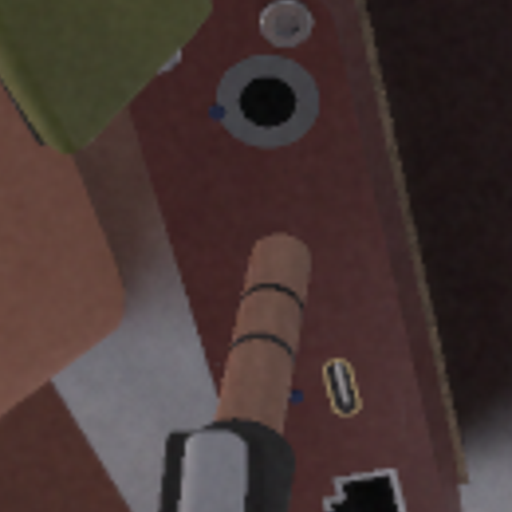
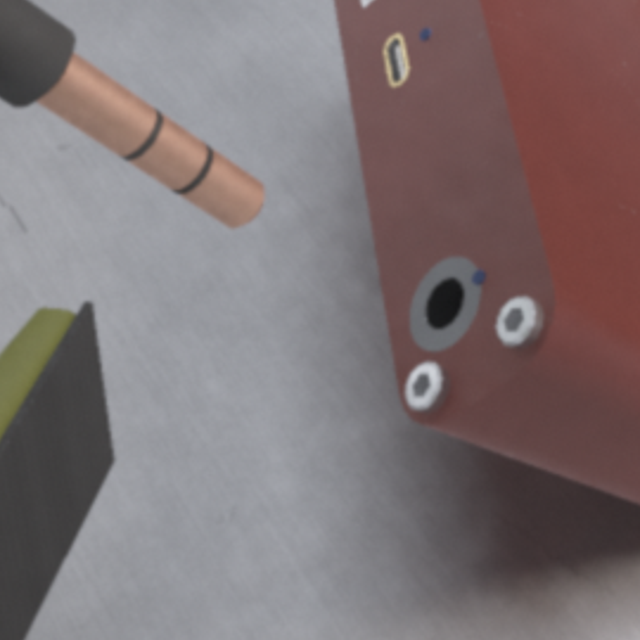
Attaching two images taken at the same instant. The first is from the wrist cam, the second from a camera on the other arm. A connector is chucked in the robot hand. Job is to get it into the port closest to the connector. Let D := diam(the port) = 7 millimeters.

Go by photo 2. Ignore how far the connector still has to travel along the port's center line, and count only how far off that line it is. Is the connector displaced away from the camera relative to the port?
Yes

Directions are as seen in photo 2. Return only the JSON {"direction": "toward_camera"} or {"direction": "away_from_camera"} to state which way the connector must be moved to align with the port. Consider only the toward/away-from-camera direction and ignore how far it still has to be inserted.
{"direction": "toward_camera"}

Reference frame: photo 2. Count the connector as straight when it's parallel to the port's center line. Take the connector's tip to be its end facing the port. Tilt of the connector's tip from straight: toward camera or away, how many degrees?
Away, 2°

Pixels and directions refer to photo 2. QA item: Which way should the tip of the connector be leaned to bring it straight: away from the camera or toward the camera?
The tip should be leaned 2° toward the camera.

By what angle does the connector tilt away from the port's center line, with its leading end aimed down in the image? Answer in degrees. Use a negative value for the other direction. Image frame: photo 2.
8

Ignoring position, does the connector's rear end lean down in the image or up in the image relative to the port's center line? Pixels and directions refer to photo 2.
Up
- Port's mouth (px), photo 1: (267, 101)
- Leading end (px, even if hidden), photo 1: (282, 253)
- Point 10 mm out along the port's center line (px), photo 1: (266, 141)
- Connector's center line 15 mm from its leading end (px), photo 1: (263, 347)
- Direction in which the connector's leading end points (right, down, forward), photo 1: [0.11, -0.56, 0.82]
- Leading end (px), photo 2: (249, 207)
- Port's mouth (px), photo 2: (444, 303)
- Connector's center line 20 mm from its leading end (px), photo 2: (116, 118)
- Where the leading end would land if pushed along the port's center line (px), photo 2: (433, 290)
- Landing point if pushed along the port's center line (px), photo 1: (284, 120)

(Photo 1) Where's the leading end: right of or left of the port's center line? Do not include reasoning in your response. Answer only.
Right

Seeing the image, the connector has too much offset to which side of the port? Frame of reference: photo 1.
The right
